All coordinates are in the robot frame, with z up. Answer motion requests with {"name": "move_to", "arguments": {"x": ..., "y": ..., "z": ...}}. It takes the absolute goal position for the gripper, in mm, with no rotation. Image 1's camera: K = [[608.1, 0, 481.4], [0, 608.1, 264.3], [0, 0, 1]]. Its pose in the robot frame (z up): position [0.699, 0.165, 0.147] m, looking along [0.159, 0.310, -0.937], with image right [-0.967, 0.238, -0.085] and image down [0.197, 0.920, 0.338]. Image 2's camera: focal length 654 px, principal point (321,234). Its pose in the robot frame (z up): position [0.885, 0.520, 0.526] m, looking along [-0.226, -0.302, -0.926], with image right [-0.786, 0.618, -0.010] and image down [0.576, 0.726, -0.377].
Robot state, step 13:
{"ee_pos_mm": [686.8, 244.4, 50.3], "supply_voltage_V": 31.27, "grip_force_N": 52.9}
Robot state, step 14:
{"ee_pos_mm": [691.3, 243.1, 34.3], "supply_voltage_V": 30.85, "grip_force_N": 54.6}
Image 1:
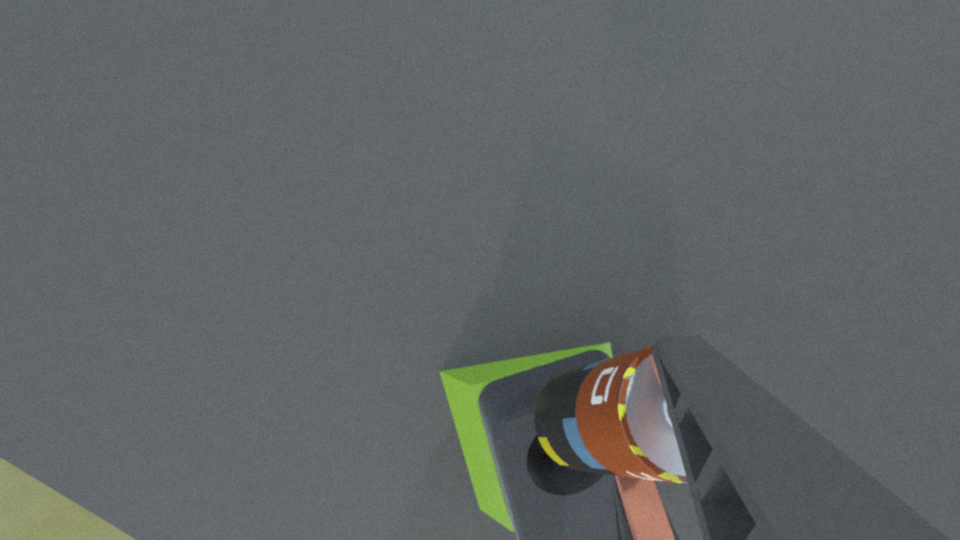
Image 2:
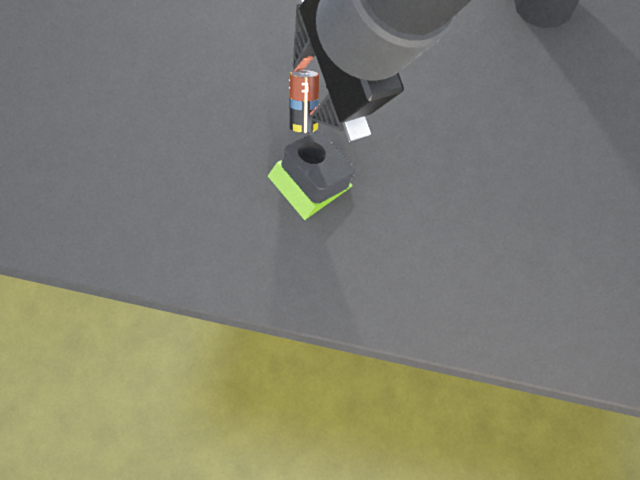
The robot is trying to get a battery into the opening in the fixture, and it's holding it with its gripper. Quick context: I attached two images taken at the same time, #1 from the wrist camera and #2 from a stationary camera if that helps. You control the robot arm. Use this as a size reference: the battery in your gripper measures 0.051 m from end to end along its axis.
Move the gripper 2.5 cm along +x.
{"name": "move_to", "arguments": {"x": 716.3, "y": 243.1, "z": 34.3}}
